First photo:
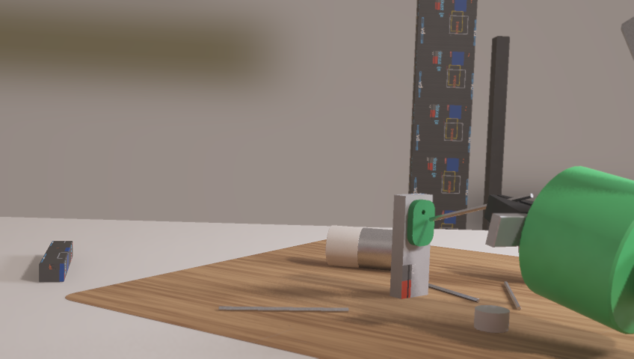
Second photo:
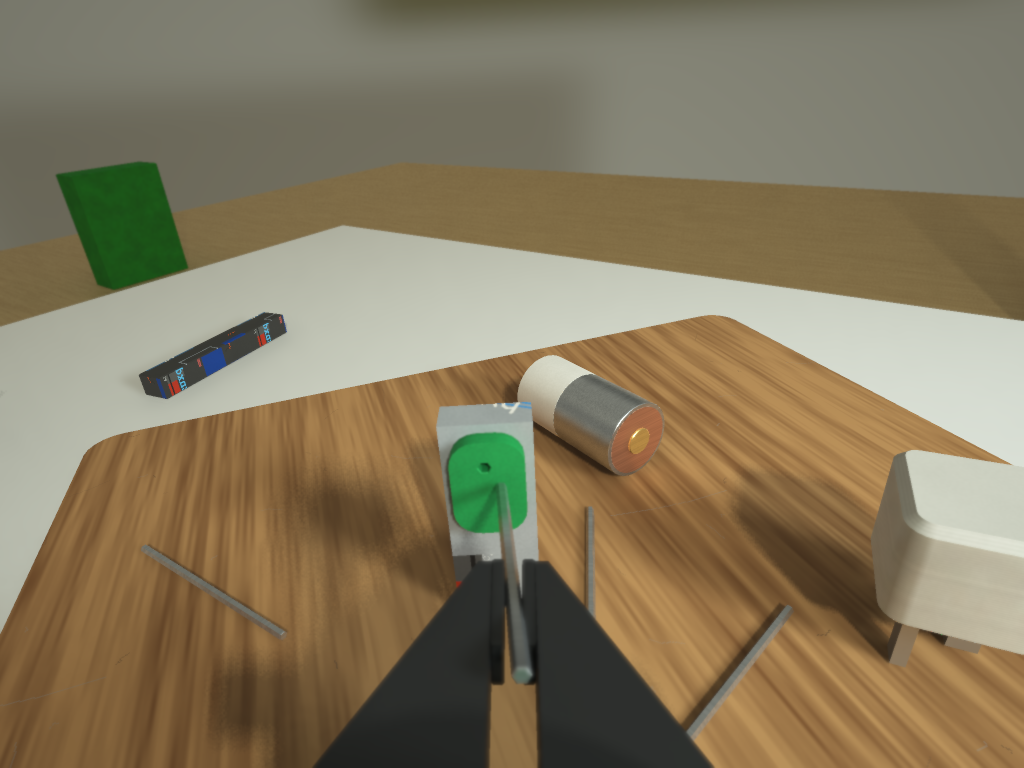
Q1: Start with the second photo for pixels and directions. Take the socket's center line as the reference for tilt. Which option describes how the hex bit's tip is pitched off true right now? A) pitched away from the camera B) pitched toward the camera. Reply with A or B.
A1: A
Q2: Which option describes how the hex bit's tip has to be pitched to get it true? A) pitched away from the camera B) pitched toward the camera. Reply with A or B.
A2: B
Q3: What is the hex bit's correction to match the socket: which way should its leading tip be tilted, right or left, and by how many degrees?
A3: Right, 2 degrees
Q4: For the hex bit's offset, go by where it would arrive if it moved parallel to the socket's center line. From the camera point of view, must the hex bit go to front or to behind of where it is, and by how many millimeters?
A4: To front, 5 mm
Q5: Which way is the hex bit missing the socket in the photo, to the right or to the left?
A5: It's missing it to the right.
